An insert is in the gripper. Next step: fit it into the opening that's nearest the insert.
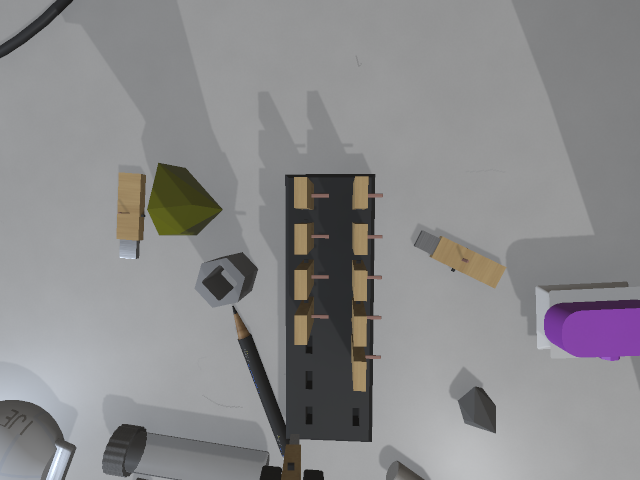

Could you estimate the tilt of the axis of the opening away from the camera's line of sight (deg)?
25
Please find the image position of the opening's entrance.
(308, 380)
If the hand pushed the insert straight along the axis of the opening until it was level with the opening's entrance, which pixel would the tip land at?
(308, 380)
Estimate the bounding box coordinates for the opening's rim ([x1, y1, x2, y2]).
[305, 370, 312, 389]
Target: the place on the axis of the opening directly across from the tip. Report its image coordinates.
(295, 446)
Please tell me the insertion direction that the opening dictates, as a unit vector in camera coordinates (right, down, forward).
[0.06, -0.06, 1.00]
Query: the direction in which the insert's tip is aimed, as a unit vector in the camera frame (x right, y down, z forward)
[-0.01, 0.00, 1.00]
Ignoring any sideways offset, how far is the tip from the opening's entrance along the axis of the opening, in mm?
56.5 mm
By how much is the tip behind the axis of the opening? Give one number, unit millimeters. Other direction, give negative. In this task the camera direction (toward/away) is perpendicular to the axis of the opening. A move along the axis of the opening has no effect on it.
-0.1
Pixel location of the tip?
(295, 446)
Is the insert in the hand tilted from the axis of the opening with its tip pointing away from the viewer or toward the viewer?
away
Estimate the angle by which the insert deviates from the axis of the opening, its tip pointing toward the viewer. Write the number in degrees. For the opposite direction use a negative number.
-5
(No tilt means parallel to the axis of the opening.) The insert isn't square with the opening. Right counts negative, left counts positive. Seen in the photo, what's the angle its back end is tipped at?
-3°
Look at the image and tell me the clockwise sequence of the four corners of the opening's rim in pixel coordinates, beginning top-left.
(305, 370), (312, 371), (312, 389), (305, 389)
